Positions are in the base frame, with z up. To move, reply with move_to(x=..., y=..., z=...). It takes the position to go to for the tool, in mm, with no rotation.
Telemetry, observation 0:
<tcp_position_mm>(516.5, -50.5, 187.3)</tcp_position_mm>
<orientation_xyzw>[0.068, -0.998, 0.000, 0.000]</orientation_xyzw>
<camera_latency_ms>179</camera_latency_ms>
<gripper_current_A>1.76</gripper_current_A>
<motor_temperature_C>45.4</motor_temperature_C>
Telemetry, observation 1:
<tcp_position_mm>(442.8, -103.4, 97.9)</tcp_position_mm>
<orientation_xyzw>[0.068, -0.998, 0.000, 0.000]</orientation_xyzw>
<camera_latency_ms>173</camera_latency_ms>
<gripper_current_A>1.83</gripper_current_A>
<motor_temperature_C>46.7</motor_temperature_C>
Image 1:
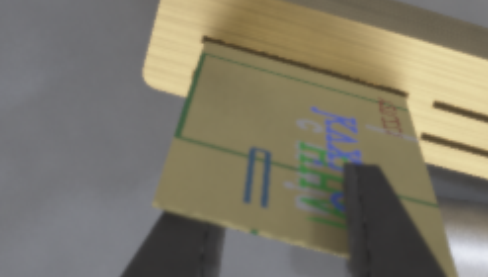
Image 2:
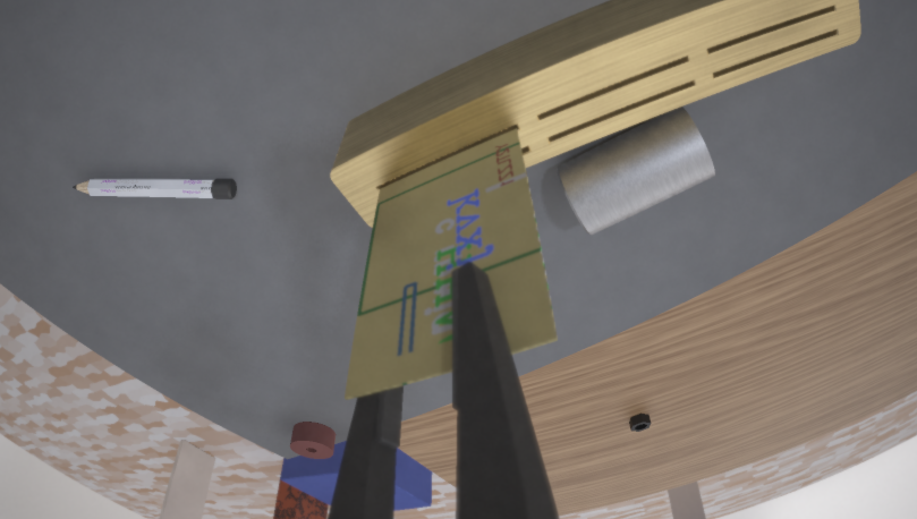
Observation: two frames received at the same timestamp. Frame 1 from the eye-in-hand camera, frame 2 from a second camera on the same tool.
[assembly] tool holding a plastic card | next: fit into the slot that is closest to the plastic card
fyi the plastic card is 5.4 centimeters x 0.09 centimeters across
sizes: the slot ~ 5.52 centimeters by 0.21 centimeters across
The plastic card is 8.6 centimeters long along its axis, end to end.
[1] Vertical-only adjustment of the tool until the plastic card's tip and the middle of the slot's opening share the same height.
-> move_to(x=442.8, y=-103.4, z=97.6)
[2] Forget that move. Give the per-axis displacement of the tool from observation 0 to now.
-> (-73.7, -52.9, -89.4)
